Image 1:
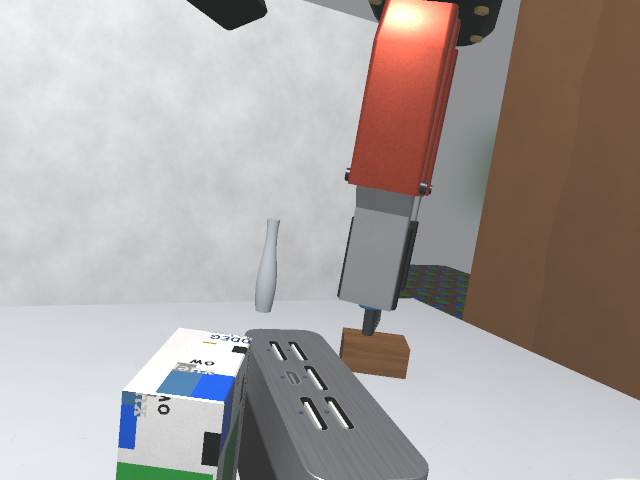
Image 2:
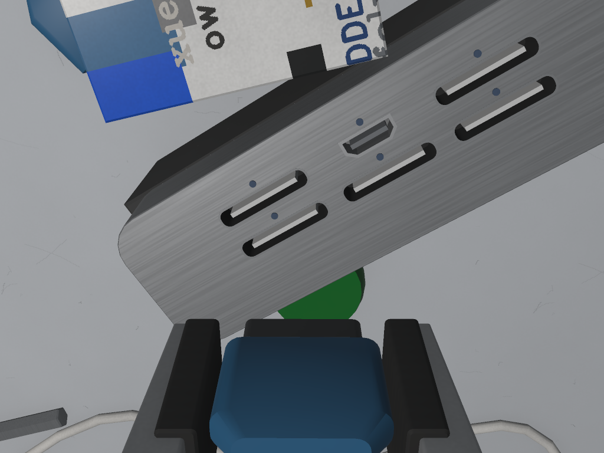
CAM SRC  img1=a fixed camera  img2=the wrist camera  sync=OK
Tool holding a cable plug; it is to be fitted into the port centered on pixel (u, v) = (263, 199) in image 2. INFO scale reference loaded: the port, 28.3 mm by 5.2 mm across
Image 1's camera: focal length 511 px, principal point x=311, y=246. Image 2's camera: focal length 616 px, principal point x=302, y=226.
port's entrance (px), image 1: x=313, y=412
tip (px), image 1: x=371, y=327
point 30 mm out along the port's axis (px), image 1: x=322, y=345
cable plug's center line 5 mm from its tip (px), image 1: x=372, y=315
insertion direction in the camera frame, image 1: [-0.13, 0.98, 0.16]
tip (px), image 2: x=302, y=326
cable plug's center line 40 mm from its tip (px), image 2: x=301, y=446
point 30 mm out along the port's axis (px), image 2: x=252, y=244
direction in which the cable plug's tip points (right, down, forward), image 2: [0.01, -0.39, 0.92]
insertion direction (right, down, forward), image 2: [0.03, -0.41, 0.91]
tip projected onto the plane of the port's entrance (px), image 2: x=306, y=254
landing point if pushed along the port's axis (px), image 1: x=358, y=409
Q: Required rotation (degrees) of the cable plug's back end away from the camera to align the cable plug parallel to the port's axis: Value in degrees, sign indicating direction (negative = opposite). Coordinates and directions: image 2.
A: +1
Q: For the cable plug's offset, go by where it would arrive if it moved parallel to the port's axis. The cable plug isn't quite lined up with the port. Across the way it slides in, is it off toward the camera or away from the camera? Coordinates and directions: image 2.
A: away
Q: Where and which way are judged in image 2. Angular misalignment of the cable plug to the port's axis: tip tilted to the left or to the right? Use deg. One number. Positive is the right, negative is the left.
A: -1
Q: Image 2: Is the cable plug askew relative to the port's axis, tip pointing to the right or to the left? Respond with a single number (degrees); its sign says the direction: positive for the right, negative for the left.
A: -1
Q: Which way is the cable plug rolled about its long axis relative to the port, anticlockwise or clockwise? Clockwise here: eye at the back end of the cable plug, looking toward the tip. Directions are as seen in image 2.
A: clockwise
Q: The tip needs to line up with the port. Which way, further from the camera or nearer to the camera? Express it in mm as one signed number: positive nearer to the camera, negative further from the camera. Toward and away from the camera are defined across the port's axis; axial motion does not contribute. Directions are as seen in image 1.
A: +10
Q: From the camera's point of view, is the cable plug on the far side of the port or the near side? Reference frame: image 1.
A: The far side
